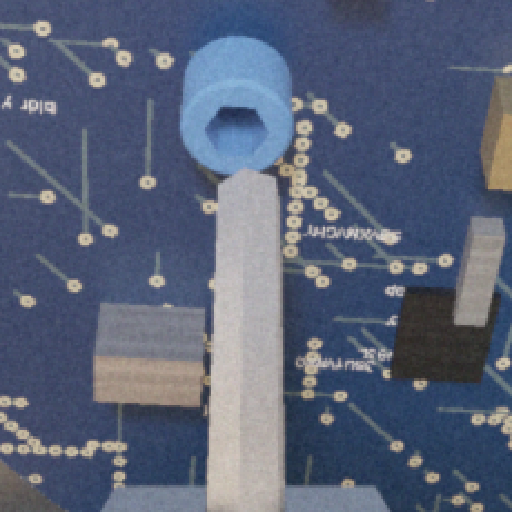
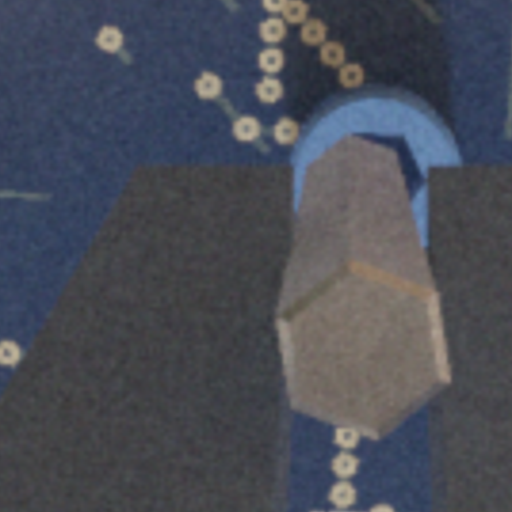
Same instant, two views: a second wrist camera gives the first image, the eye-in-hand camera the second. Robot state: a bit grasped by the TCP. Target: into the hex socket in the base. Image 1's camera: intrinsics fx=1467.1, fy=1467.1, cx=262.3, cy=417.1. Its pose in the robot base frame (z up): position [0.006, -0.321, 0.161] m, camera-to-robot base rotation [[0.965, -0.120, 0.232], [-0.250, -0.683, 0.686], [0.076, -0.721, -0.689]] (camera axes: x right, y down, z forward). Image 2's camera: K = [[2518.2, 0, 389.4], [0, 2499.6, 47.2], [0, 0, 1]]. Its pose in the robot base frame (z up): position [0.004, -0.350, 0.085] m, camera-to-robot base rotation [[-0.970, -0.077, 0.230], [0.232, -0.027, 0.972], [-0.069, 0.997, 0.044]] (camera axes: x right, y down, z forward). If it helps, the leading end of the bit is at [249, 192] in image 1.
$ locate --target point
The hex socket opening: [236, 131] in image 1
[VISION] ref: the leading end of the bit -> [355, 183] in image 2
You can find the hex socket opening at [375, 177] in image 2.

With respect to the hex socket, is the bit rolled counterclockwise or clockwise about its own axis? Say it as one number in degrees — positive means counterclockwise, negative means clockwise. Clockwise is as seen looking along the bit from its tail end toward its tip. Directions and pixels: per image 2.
-17
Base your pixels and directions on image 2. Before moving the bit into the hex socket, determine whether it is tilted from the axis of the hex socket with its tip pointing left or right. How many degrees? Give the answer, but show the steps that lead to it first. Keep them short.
Tip at [355, 183]
50 mm back along its center line: [362, 329]
If it were straight, that would be at [358, 359]
The difference has a component of 4.5 px right
At about 35.46 px/mm, that's 4.5 / 35.46 = 0.1 mm
Its tail end leans asin(0.1 / 50) = 0° that way
Answer: 0 degrees
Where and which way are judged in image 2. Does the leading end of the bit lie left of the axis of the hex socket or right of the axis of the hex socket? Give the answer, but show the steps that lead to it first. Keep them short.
Tip at [355, 183], hex socket at [375, 177]
Gap along the axis ≈ 7.6 mm
Pushed straight in, it lands at [354, 168]
Its miss has a component of 20.6 px left
Scale that way ≈ 19.58 px/mm
Offset = 20.6 / 19.58 = 1.1 mm
Answer: left
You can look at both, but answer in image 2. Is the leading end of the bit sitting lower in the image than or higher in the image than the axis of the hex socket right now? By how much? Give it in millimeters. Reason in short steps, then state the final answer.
Tip at [355, 183], hex socket at [375, 177]
Gap along the axis ≈ 7.6 mm
Pushed straight in, it lands at [354, 168]
Its miss has a component of 8.8 px up in the image
Scale that way ≈ 19.37 px/mm
Offset = 8.8 / 19.37 = 0.5 mm
Answer: higher, 0.5 mm
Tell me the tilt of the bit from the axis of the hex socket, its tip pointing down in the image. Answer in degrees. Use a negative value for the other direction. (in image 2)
1
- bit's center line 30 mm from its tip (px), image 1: [246, 484]
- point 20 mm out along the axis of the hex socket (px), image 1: [233, 290]
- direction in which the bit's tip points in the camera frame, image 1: [0.00, -0.70, 0.71]
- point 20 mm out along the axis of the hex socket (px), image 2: [380, 222]
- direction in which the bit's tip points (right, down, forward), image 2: [-0.02, -0.03, 1.00]
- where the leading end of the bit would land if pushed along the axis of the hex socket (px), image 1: [249, 136]
